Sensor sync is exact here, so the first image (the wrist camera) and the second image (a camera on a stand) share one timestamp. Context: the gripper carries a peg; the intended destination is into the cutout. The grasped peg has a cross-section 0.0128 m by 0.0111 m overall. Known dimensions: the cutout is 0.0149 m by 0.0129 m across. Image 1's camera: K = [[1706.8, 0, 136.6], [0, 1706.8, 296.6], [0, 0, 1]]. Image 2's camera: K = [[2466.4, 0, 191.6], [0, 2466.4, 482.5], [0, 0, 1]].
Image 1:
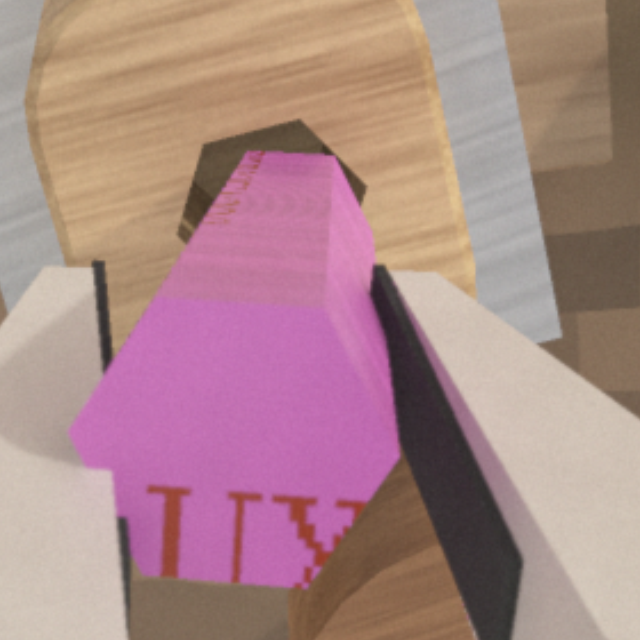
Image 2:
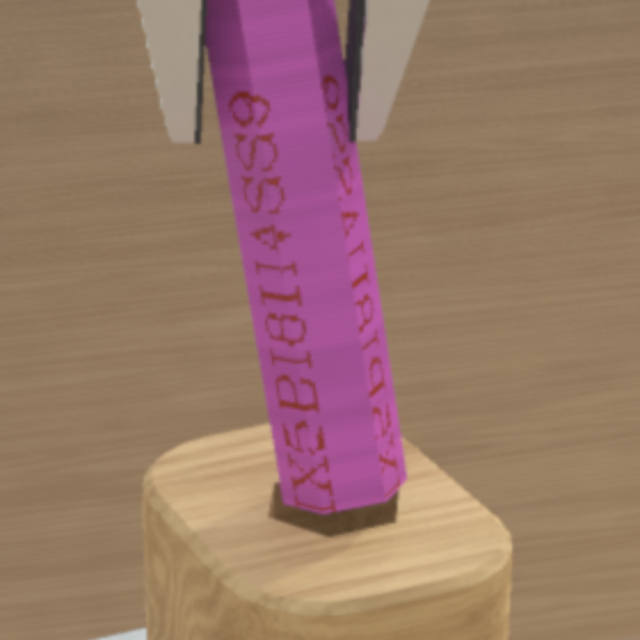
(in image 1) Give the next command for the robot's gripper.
Swing the peg's rear end 4° right and 12° away from the camera, pivoting on its tip. Twist it 17° counterclockwise, as seen from its rear end. Move the peg 1 mm left and 1 mm towards the camera. Then push it straight in.
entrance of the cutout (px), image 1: [271, 210]
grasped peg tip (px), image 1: [286, 226]
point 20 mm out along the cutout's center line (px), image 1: [297, 305]
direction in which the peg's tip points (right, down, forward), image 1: [0.12, -0.17, 0.98]
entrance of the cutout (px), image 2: [334, 502]
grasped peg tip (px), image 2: [345, 491]
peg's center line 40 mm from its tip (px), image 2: [282, 101]
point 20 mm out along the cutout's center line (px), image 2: [336, 322]
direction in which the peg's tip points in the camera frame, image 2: [0.17, 0.94, 0.30]
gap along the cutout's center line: 2 mm
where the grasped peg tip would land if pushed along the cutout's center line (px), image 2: [345, 505]
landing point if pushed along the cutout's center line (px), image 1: [284, 220]
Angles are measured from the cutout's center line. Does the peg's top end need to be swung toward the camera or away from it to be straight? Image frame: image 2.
The top end needs to be swung toward the camera.
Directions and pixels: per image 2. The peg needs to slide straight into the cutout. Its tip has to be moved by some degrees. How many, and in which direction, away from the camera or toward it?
9 degrees, away from the camera.
